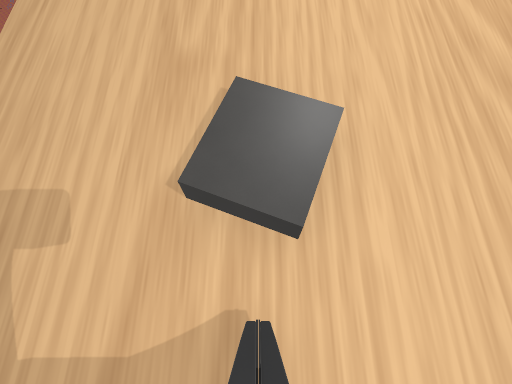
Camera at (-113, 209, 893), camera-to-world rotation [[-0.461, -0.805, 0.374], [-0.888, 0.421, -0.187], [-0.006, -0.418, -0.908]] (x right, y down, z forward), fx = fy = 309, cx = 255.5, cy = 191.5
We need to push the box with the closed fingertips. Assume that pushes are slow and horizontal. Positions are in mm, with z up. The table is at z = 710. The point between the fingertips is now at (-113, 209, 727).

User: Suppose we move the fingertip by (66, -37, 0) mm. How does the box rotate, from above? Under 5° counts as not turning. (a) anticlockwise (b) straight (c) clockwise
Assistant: b

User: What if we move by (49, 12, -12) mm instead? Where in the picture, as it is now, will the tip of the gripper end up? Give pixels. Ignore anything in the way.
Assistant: (200, 261)
